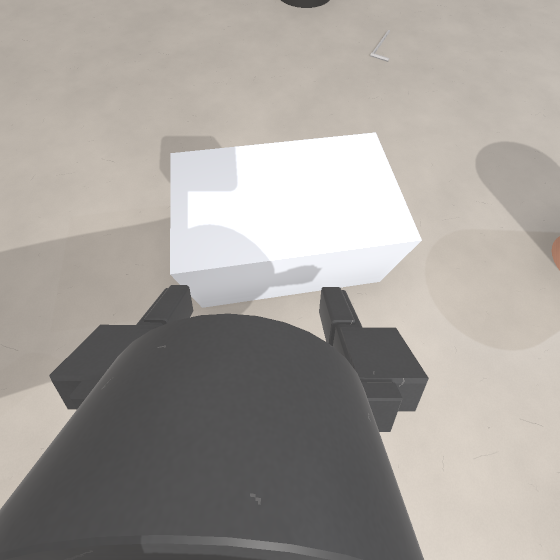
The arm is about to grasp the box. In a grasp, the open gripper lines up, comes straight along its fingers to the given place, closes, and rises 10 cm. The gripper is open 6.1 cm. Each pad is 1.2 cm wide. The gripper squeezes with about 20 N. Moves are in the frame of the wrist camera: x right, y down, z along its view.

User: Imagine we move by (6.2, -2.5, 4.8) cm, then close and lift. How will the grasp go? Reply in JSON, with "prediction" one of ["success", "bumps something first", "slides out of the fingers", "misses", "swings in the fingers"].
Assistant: {"prediction": "bumps something first"}

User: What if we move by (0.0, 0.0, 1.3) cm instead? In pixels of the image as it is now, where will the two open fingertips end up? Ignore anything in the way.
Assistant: (200, 296) and (316, 298)

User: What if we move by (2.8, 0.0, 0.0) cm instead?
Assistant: (249, 298) and (377, 300)

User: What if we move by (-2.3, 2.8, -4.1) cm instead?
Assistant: (72, 396) and (267, 397)

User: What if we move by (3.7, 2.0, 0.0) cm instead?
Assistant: (269, 341) and (397, 342)
